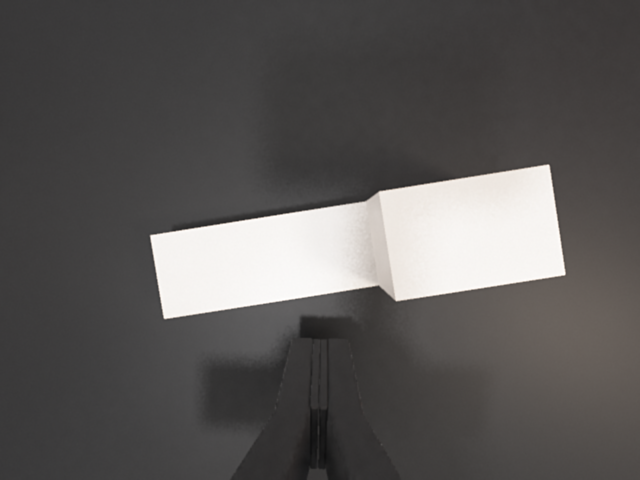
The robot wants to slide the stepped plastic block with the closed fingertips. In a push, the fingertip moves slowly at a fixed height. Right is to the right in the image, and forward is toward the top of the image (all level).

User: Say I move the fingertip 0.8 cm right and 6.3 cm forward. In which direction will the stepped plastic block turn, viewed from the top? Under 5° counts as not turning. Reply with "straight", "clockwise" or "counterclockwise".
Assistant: clockwise
